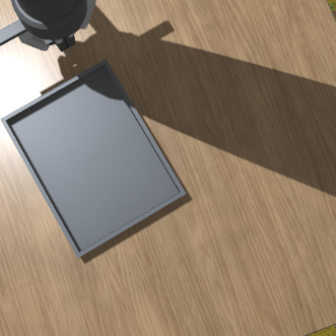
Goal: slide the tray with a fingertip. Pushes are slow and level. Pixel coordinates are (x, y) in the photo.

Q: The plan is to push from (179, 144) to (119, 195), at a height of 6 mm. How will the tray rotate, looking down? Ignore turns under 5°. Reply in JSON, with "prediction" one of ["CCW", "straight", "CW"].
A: {"prediction": "CW"}
